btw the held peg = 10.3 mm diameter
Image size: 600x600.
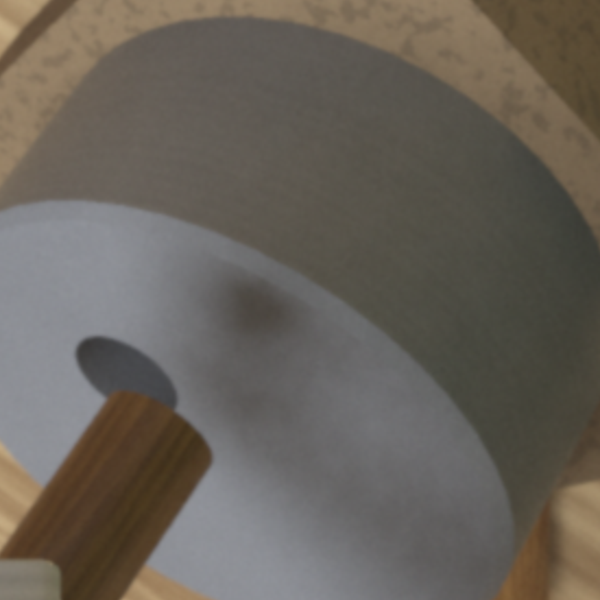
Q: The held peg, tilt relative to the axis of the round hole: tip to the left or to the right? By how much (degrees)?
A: right, 1°

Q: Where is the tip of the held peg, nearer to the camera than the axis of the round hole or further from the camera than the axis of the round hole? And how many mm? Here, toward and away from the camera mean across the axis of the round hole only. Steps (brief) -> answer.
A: Tip at [159, 431], round hole at [126, 377]
Gap along the axis ≈ 18.4 mm
Pushed straight in, it lands at [261, 275]
Its miss has a component of 158.9 px nearer to the camera
Scale that way ≈ 5.68 px/mm
Offset = 158.9 / 5.68 = 28.0 mm
So: nearer, 28.0 mm

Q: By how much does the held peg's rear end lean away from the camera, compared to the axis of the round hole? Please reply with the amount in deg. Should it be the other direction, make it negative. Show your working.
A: Tip at [159, 431]
10 mm back along its center line: [94, 525]
If it were straight, that would be at [98, 523]
The difference has a component of 4.7 px further from the camera
At about 5.1 px/mm, that's 4.7 / 5.1 = 0.9 mm
Its rear end leans asin(0.9 / 10) = 5° that way, so its tip points nearer to the camera
So: 5
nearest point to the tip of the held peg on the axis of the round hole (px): [35, 510]
